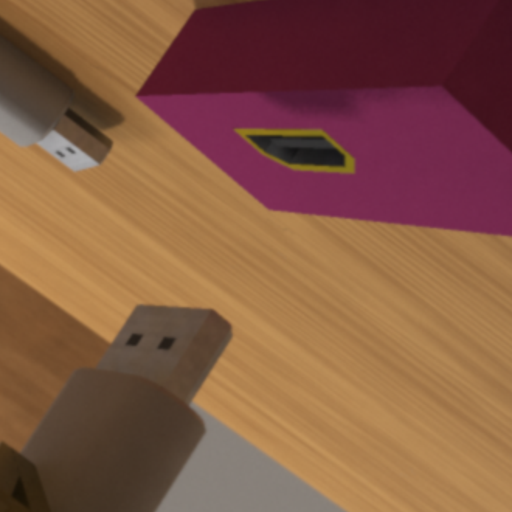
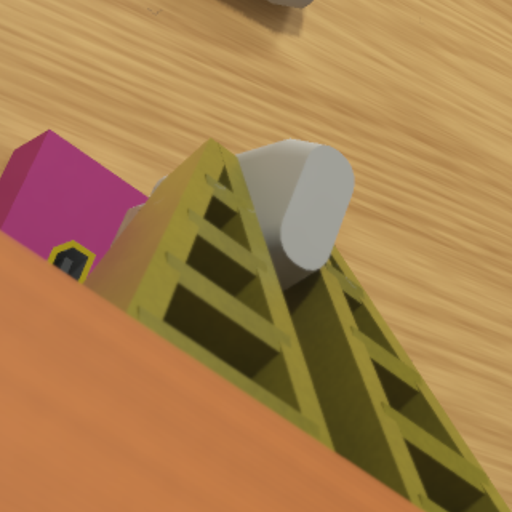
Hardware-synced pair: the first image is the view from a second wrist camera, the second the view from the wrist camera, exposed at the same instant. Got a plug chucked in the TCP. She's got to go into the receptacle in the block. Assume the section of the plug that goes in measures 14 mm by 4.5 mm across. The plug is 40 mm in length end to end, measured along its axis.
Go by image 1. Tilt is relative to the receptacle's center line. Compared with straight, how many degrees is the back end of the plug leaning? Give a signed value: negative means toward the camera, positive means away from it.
-6°
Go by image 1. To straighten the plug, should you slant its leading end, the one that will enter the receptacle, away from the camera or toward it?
toward
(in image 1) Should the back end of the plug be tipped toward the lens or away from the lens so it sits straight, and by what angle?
Away from the lens, 6°
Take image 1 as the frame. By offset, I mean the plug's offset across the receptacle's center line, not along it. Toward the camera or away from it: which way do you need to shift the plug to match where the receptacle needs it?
Toward
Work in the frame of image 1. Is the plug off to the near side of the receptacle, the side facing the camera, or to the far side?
far
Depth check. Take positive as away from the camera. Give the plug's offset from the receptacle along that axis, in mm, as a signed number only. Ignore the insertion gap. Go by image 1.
+2
